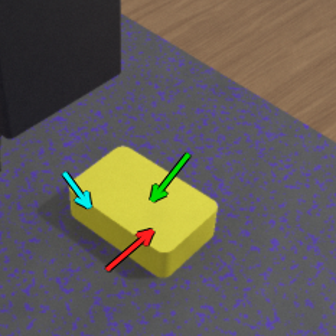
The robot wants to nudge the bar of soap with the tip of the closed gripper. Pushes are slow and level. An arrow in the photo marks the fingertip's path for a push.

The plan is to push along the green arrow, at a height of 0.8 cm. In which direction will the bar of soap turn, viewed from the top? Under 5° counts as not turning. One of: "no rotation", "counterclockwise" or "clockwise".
no rotation
